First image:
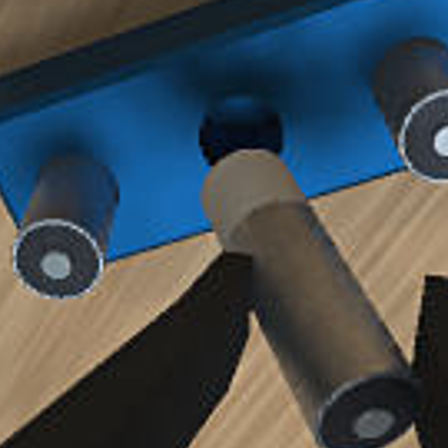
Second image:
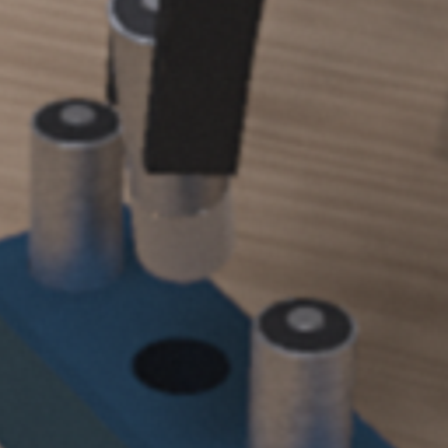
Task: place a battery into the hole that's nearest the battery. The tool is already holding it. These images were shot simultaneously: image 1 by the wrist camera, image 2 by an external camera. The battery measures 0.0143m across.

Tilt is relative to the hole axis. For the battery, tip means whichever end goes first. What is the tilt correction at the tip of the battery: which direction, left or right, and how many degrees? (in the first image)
Right, 15°

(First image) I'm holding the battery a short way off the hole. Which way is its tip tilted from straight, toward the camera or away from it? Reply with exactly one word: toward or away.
toward

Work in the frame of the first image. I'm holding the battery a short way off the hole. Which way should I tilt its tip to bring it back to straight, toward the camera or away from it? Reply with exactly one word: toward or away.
away
